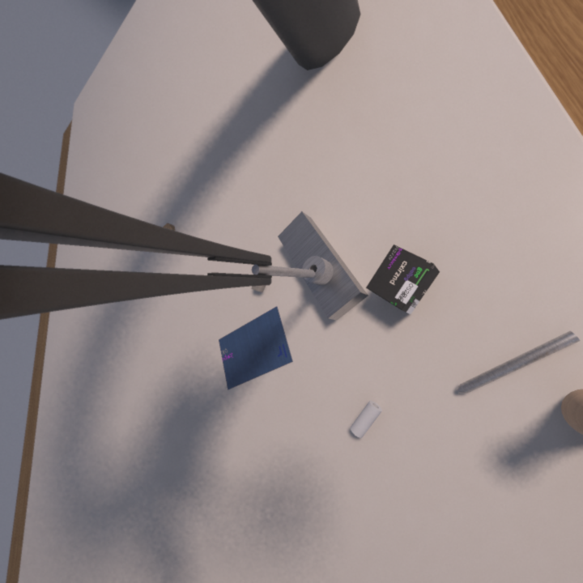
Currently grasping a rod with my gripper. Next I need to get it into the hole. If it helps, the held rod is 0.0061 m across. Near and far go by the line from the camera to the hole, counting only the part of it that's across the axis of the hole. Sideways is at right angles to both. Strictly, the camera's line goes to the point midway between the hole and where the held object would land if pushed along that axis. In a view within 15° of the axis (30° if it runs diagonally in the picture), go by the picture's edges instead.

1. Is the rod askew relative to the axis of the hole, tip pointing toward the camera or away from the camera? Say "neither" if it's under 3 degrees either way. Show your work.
Tip at (313, 274)
50 mm back along its center line: (271, 270)
If it were straight, that would be at (271, 256)
The difference has a component of 4.6 px toward the camera
At about 1.19 px/mm, that's 4.6 / 1.19 = 3.9 mm
Its tail end leans asin(3.9 / 50) = 4° that way, so its tip points away from the camera
Final answer: Away

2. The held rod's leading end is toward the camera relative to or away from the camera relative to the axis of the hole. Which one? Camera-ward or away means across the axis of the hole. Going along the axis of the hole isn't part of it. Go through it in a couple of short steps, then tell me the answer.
Tip at (313, 274), hole at (313, 268)
Gap along the axis ≈ 1.5 mm
Pushed straight in, it lands at (314, 274)
Its miss has a component of 3.7 px toward the camera
Scale that way ≈ 1.08 px/mm
Offset = 3.7 / 1.08 = 3.4 mm
Final answer: Toward

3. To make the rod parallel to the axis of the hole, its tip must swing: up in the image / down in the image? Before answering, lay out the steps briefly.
Tip at (313, 274)
50 mm back along its center line: (271, 270)
If it were straight, that would be at (271, 256)
The difference has a component of 13.6 px down in the image
At about 1.62 px/mm, that's 13.6 / 1.62 = 8.4 mm
Its tail end leans asin(8.4 / 50) = 10° that way, so its tip points up in the image
Final answer: Down
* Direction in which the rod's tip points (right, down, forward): [0.59, -0.01, 0.81]
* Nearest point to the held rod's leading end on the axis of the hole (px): (312, 268)
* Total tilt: 11 degrees
